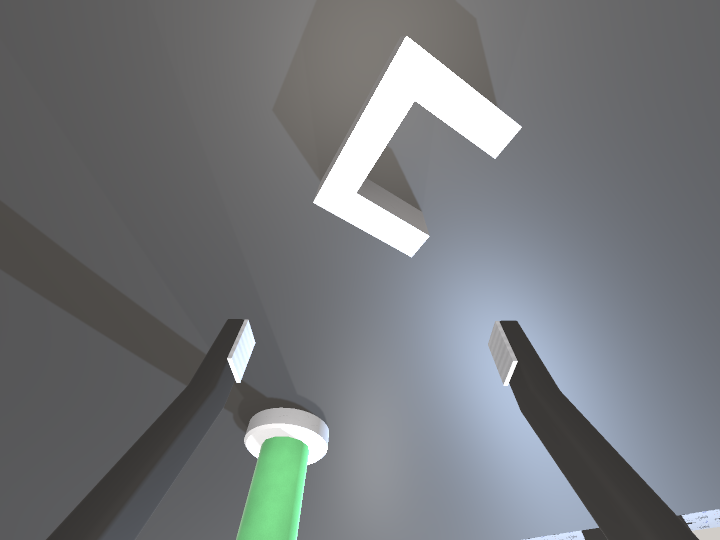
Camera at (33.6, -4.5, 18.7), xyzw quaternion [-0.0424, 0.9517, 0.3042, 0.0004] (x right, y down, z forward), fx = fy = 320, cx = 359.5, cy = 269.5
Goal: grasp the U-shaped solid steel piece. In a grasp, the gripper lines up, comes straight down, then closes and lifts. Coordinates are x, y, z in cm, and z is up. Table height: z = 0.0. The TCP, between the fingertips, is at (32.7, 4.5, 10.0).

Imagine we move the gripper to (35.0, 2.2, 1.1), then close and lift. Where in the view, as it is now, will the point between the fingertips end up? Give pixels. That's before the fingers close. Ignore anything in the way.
(334, 184)

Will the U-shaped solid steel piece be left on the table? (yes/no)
no

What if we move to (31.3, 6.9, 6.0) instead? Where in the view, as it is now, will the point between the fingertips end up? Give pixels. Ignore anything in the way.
(390, 309)

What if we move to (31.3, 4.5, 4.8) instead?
(396, 260)

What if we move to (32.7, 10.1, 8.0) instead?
(360, 376)
